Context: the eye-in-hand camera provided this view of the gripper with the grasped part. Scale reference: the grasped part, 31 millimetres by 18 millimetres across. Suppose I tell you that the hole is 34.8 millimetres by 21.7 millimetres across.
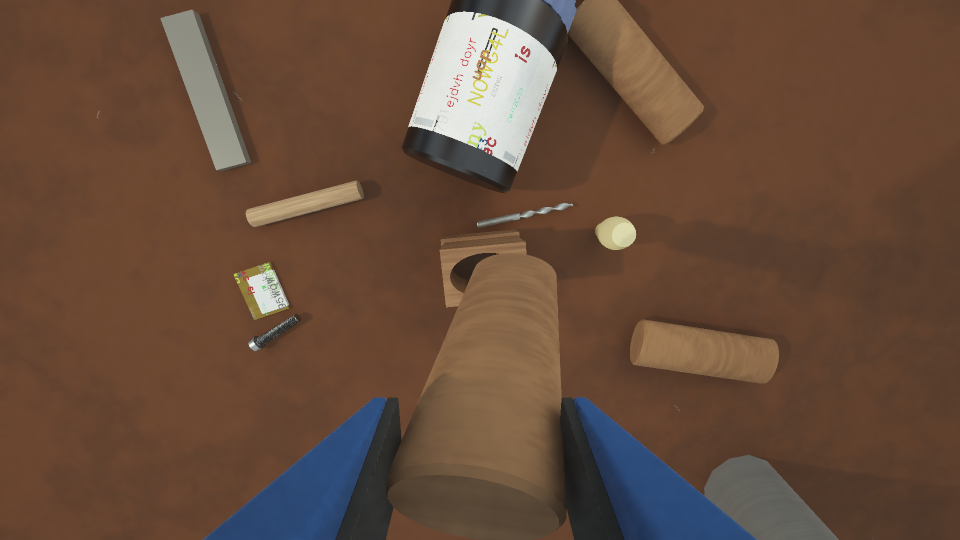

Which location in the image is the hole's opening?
[485, 274]
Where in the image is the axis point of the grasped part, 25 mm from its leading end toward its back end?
[508, 307]
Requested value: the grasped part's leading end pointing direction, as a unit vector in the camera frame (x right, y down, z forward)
[0.16, -0.41, 0.90]
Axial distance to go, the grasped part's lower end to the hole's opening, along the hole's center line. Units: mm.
Hard to tell when looking along the axis: about 36 to 56 mm. A side view would settle it.
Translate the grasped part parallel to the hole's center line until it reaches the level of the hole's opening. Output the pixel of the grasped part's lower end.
[503, 258]
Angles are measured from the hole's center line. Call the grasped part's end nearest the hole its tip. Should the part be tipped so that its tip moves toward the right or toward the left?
Its tip should move toward the left.
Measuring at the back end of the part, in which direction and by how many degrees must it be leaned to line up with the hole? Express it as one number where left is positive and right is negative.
-11.0°
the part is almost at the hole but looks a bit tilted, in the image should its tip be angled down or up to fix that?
its tip should be angled down.
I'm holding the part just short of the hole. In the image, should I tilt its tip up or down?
Down
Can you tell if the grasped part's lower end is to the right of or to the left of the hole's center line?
Right
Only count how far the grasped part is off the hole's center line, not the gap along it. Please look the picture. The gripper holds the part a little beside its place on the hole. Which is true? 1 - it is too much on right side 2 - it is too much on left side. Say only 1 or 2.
1
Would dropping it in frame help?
Yes
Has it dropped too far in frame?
No
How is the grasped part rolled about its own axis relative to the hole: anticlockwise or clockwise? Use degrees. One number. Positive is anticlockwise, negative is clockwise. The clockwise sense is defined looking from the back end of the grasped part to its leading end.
-5.7
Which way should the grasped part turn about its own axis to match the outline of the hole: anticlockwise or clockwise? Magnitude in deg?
5.7° anticlockwise
